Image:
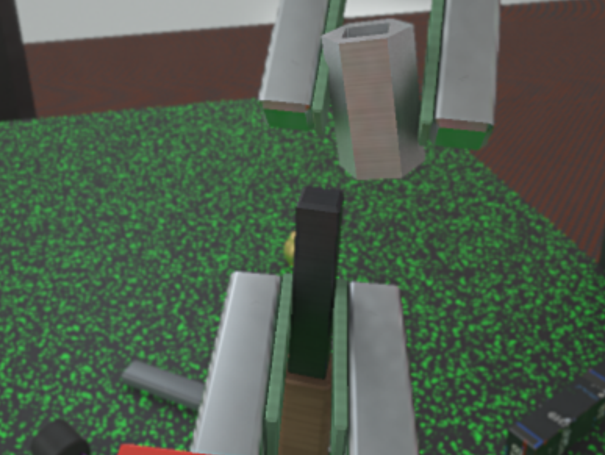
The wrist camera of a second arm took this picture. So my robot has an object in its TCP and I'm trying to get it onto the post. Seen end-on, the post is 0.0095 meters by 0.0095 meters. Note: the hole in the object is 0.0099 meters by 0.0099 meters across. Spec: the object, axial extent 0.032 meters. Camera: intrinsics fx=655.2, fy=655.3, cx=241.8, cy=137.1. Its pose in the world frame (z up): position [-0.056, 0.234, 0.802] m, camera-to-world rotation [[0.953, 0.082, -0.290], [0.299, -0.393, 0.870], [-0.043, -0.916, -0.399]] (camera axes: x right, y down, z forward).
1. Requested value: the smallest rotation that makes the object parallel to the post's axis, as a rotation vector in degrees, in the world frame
[-1, 12, 0]
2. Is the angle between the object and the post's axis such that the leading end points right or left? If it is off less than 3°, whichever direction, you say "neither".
right
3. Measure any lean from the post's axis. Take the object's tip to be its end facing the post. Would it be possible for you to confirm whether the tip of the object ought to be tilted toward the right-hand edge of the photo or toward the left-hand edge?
It ought to be tilted toward the left-hand edge.
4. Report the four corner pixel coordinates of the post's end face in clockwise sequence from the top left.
(305, 185), (341, 189), (336, 207), (299, 202)
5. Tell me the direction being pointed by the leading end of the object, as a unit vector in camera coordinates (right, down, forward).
[0.18, 0.92, 0.35]
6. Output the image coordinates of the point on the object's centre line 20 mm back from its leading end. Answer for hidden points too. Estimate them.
(372, 82)
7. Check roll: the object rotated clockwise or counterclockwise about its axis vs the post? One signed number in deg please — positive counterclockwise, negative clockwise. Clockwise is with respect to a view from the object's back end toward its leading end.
0
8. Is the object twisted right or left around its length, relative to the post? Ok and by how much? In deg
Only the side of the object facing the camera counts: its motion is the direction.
0°
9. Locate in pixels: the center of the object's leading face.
(381, 163)
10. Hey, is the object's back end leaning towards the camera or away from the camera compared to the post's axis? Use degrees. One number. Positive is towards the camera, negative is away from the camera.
-1
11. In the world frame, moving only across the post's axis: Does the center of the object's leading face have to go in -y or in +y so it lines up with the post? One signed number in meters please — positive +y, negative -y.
-0.0162
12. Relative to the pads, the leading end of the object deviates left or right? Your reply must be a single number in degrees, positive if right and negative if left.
12
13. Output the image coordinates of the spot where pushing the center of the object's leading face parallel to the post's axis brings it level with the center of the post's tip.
(381, 171)
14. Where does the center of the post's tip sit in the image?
(320, 195)
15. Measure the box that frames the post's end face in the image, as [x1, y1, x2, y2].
[299, 185, 341, 207]
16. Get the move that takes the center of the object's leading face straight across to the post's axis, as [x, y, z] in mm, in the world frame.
[-11.2, -16.2, 0.8]
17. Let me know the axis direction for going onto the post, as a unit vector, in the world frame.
[-0.05, -0.01, -1.00]
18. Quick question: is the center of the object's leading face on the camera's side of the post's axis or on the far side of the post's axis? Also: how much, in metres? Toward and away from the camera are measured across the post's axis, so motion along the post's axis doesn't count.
0.0149 m to the far side
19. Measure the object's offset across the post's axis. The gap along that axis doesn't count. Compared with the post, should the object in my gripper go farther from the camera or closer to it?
It should go closer to the camera.
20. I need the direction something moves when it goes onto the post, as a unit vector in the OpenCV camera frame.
[-0.01, 0.91, 0.41]
